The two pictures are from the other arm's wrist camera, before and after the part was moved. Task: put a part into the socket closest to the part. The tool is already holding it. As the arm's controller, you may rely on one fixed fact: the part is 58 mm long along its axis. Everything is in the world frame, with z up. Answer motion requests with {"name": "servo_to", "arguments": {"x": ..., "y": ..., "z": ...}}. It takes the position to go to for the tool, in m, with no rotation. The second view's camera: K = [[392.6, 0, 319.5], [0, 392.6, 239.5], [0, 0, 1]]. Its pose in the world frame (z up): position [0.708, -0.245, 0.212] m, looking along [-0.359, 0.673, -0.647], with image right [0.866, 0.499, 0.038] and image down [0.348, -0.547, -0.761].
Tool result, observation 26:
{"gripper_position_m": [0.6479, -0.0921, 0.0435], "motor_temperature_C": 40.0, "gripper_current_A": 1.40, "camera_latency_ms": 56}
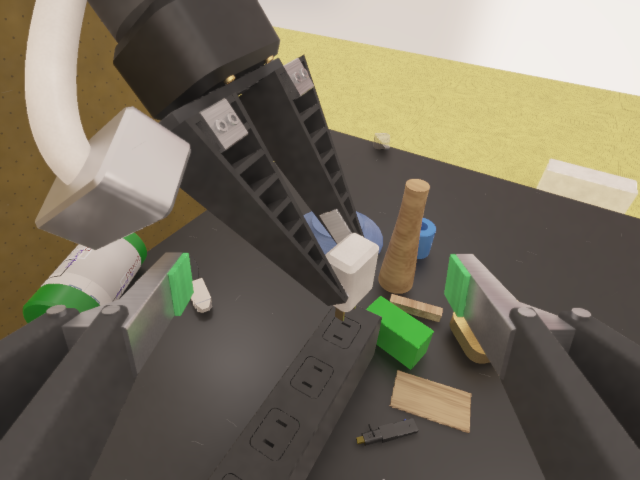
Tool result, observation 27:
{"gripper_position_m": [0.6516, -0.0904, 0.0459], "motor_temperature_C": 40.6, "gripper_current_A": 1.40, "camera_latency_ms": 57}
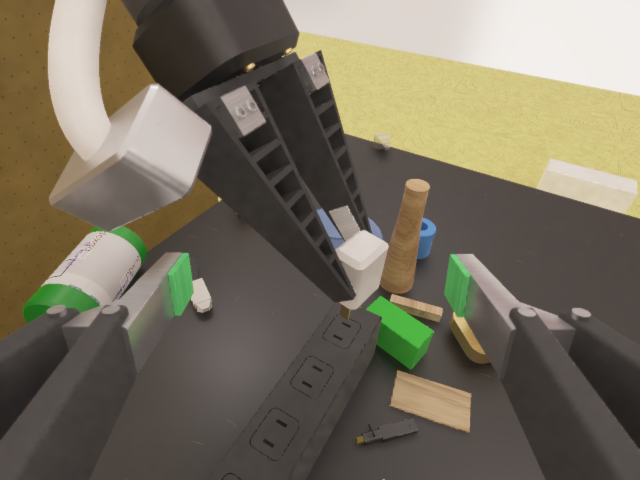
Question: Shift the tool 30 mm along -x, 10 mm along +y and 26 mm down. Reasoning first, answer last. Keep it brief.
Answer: Now at [0.6516, -0.0904, 0.0459]
Move by [-0.0300, 0.0100, -0.0260]
x: 0.6516 - 0.0300 = 0.6216
y: -0.0904 + 0.0100 = -0.0804
z: 0.0459 - 0.0260 = 0.0199
Answer: {"name": "servo_to", "arguments": {"x": 0.6216, "y": -0.0804, "z": 0.0199}}

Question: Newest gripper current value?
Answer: 1.40 A
